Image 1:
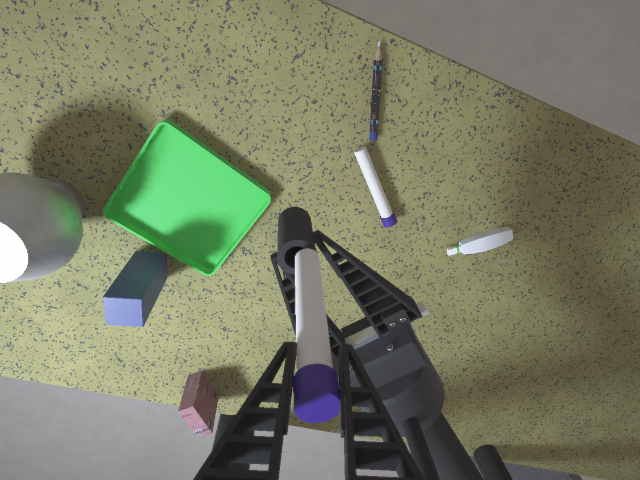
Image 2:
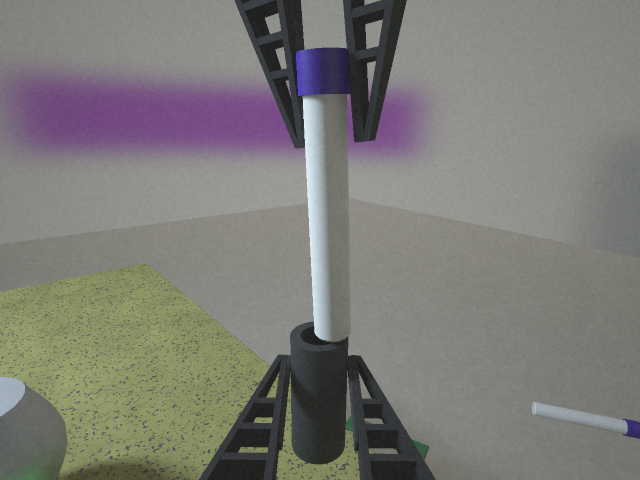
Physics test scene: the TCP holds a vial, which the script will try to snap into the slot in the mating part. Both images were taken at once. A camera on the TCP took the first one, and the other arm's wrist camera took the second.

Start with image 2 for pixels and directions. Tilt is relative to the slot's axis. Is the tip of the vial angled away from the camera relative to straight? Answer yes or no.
yes

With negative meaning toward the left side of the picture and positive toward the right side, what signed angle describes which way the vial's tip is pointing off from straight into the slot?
+3°

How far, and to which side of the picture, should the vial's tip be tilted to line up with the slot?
3° to the left

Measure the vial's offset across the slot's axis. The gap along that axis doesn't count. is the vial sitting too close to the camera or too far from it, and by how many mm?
too close to the camera, 2 mm

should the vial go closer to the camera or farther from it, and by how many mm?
farther from the camera, 2 mm

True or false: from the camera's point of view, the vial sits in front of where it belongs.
True

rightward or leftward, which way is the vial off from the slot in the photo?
rightward
